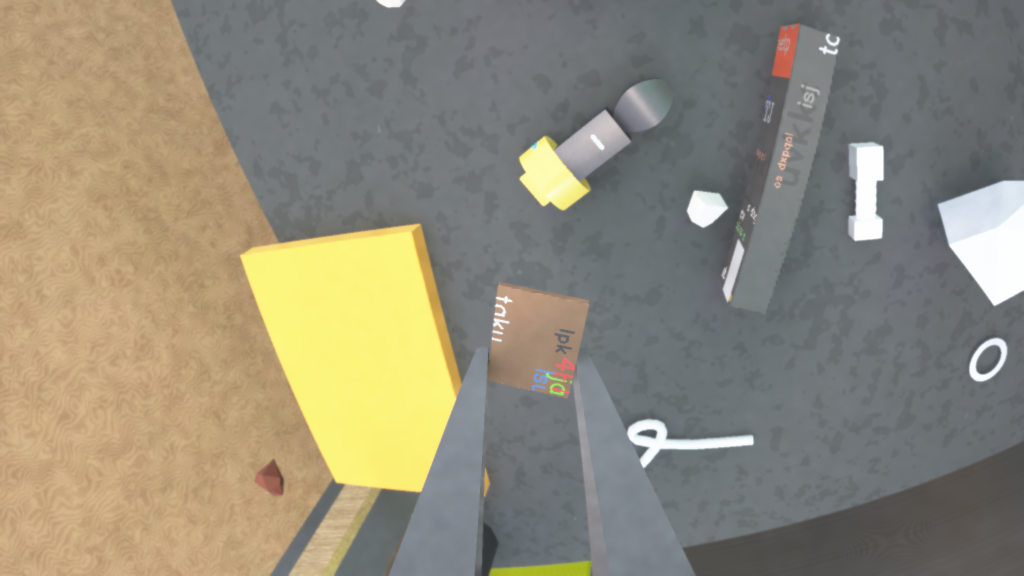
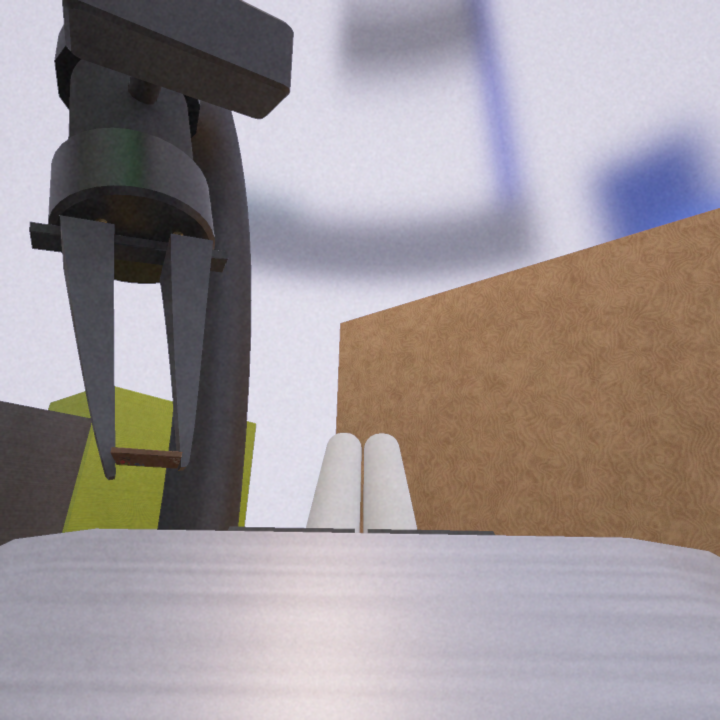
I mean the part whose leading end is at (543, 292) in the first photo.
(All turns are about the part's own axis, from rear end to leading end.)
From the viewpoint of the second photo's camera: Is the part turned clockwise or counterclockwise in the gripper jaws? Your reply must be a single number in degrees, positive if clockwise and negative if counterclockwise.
12

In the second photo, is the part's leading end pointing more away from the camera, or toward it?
Toward
